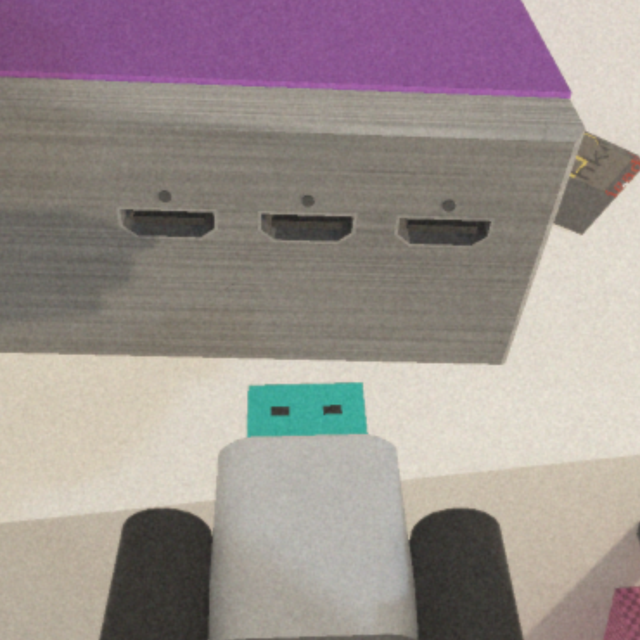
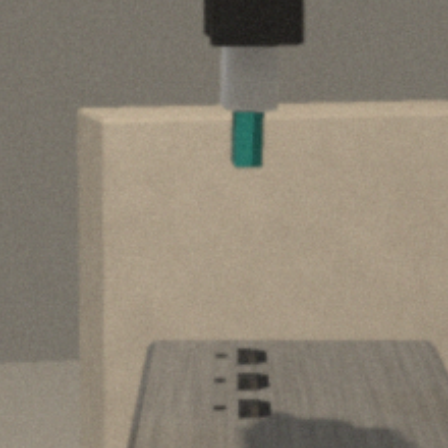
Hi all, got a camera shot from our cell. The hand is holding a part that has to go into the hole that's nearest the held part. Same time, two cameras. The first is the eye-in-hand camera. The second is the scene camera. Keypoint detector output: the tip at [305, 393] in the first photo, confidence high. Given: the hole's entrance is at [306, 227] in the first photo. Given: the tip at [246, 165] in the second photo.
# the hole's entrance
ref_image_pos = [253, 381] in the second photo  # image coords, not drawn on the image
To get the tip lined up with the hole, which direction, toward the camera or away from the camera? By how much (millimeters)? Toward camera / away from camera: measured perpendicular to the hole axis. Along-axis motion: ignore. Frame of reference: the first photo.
Away, 1 mm

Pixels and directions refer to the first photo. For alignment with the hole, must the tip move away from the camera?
Yes

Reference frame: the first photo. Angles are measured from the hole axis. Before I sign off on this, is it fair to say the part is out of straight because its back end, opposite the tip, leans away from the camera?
Yes

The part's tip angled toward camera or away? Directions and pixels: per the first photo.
toward

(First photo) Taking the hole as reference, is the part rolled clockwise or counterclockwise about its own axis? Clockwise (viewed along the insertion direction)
Counterclockwise

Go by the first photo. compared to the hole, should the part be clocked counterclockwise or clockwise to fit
clockwise

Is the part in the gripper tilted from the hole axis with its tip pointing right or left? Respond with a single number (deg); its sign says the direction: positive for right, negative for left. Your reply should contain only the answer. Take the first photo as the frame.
-1

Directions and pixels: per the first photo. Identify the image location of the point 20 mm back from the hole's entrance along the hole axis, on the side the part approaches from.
[307, 315]

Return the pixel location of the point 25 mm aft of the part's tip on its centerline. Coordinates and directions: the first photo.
[312, 590]

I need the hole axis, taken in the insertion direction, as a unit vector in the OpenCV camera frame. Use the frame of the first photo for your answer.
[-0.01, -0.70, 0.72]

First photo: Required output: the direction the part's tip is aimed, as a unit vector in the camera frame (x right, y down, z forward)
[-0.03, -0.72, 0.70]

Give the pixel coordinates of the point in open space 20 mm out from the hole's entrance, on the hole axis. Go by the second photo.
[254, 259]

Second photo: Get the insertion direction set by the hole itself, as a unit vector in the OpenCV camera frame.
[0.01, 0.98, 0.20]

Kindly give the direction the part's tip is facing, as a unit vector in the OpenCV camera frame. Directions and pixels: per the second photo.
[-0.02, 0.98, 0.18]

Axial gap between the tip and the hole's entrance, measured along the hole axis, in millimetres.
35 mm

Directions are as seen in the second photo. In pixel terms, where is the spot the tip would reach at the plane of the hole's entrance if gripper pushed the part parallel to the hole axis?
[245, 381]

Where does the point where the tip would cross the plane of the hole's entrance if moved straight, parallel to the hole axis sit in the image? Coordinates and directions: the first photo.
[304, 221]
